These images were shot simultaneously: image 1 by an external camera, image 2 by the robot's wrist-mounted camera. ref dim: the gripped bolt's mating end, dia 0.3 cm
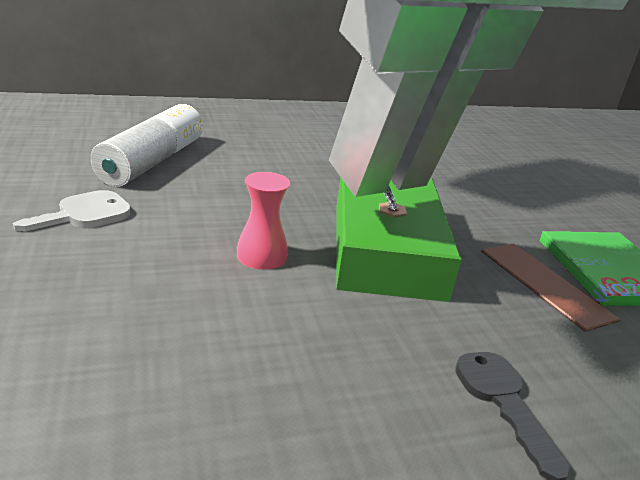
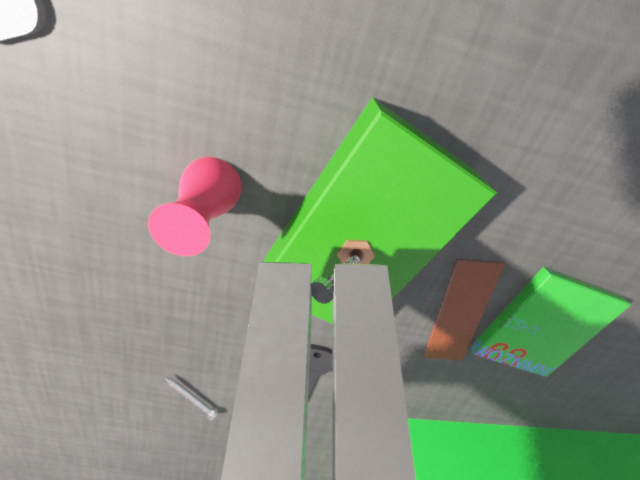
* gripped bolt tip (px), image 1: (394, 207)
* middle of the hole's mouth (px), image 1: (393, 208)
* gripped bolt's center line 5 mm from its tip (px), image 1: (390, 198)
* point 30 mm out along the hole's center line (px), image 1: (407, 137)
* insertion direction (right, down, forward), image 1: [-0.11, 0.86, 0.50]
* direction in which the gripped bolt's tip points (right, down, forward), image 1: [0.38, 0.65, 0.66]
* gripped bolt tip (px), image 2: (355, 259)
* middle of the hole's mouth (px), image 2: (355, 255)
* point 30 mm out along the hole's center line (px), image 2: (364, 324)
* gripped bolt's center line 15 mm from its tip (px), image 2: (330, 282)
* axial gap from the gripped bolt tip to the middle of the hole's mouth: 1 mm
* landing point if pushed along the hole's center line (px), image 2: (355, 257)
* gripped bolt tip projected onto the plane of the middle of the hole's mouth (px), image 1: (393, 209)

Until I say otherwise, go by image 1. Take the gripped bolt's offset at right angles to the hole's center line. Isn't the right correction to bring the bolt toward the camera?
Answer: No

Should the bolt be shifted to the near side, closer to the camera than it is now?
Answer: No

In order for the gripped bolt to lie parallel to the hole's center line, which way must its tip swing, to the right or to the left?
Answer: left

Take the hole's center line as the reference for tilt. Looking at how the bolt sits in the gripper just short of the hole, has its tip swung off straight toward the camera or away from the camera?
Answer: Its tip has swung 21° away from the camera.

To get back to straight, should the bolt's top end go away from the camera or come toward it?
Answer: Away
